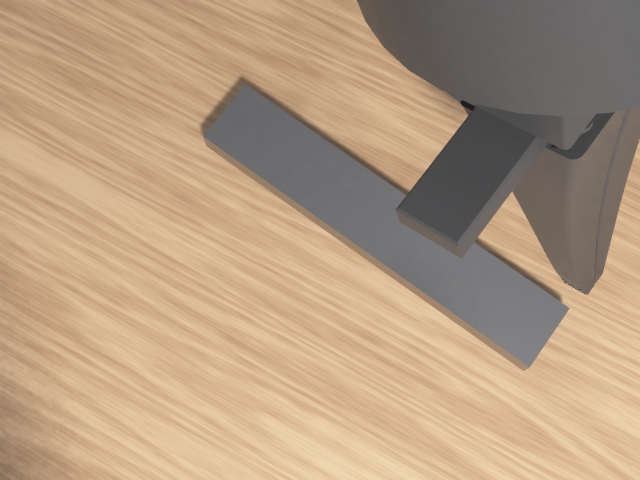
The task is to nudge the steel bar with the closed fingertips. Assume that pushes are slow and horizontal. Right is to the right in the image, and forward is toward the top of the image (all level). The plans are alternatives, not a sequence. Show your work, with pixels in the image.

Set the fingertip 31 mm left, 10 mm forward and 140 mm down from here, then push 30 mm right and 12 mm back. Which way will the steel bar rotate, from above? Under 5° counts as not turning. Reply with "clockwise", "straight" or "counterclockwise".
Center of mass: [380, 224]
Path: [430, 323] to [498, 349]
Looking along the push, its line passes 36 mm right of the center of mass.
The fingertip meets that side 75° from head-on, so it slides along it, and the force ends up near the center of mass.
Answer: straight

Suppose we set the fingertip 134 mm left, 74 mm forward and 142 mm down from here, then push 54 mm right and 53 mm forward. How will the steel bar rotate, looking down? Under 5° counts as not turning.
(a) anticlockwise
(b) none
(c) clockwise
Center of mass: [380, 224]
Path: [205, 191] to [319, 87]
Looking along the push, its line passes 69 mm left of the center of mass.
Pushing on the left turns it clockwise.
Answer: c

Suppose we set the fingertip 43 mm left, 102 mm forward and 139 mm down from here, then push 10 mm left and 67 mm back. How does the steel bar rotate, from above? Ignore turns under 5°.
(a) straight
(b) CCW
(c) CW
Center of mass: [380, 224]
Path: [399, 132] to [379, 269]
Looking along the push, its line passes 2 mm left of the center of mass.
That leaves almost no lever to turn it.
Answer: a

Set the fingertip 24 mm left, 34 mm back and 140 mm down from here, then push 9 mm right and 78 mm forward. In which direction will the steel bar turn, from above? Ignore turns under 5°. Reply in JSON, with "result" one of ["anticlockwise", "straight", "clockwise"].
Center of mass: [380, 224]
Path: [447, 424] to [461, 251]
Looking along the push, its line passes 38 mm right of the center of mass.
Pushing on the right turns it counterclockwise.
Answer: {"result": "anticlockwise"}

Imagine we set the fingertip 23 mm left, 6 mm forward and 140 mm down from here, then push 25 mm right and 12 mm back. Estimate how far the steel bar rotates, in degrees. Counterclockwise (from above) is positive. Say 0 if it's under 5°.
Center of mass: [380, 224]
Path: [446, 332] to [503, 358]
Looking along the push, its line passes 33 mm right of the center of mass.
The fingertip meets that side 79° from head-on, so it slides along it, and the force ends up near the center of mass.
Answer: 0

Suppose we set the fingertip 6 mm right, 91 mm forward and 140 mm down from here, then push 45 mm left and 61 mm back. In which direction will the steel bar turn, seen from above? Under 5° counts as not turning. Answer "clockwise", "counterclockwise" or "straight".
Center of mass: [380, 224]
Path: [502, 155] to [410, 280]
Looking along the push, its line passes 27 mm left of the center of mass.
Pushing on the left turns it clockwise.
Answer: clockwise

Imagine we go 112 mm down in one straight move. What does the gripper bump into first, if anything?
Path of the gripper's tip: [583, 279] to [511, 336]
Height above the table: 146 mm to 34 mm
Nothing is in the way.
Answer: Nothing

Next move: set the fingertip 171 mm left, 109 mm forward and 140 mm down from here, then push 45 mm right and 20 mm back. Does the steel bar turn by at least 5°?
Center of mass: [380, 224]
Path: [130, 121] to [224, 160]
The line of the push goes through the center of mass.
That leaves almost no lever to turn it.
Answer: No
